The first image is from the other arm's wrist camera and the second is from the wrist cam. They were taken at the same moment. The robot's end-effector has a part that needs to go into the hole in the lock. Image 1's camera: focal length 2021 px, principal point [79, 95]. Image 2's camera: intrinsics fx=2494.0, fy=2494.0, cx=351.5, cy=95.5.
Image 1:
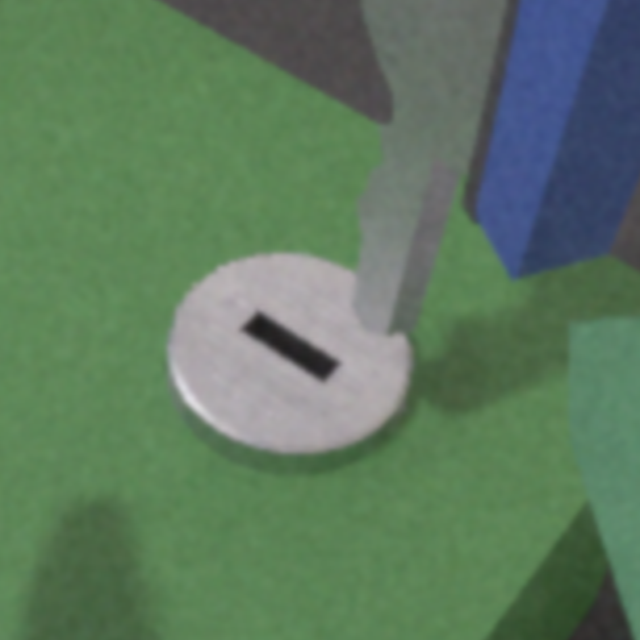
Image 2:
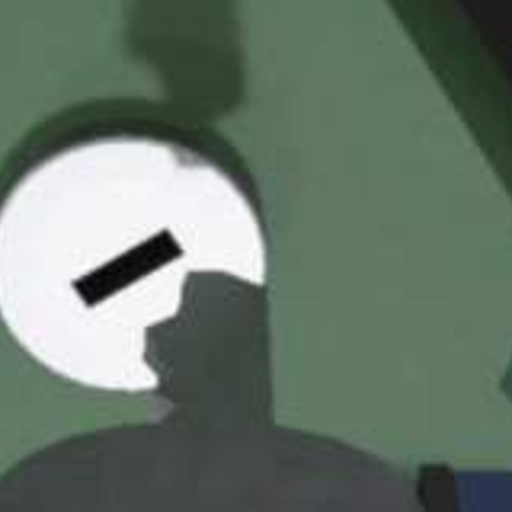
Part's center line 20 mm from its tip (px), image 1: [415, 150]
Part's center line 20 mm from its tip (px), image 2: [204, 412]
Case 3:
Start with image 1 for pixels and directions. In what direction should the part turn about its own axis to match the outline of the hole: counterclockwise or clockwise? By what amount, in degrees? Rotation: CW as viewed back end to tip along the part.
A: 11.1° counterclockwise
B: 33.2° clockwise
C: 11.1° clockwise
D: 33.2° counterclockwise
D
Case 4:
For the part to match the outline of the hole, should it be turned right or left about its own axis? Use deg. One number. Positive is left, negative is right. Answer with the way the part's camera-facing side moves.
-33.2
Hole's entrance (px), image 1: [290, 346]
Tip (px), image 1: [372, 314]
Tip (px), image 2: [204, 284]
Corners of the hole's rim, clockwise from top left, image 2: [66, 282], [167, 224], [188, 254], [88, 311]
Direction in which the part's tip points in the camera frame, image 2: [-0.05, -0.32, 0.94]
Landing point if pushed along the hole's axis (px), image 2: [206, 223]
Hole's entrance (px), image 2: [127, 268]
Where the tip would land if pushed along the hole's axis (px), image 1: [357, 389]
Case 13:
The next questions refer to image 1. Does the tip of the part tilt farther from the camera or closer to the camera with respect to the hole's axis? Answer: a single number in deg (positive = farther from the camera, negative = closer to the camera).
-0.7
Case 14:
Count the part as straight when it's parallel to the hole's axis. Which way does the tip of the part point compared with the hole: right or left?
Left
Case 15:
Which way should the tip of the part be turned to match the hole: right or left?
Right
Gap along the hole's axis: 10.5 mm
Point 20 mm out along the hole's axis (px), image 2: [116, 395]
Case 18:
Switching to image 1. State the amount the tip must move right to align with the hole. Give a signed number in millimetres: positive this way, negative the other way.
-6.1
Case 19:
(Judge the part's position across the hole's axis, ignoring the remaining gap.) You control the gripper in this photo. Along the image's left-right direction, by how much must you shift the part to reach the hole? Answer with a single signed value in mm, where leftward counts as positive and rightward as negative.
+6.1 mm
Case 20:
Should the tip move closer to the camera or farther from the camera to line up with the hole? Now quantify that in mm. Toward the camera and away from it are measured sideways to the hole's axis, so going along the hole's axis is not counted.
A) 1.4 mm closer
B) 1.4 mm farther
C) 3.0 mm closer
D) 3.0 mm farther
D
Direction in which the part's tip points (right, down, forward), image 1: [-0.05, 0.67, 0.74]
